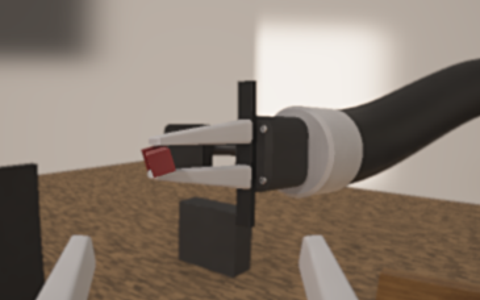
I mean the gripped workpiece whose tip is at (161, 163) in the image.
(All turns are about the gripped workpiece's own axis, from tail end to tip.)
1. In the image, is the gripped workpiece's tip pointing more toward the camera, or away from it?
toward
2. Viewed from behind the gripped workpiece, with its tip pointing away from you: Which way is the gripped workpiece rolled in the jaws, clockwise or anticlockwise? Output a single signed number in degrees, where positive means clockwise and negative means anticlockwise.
+17.4
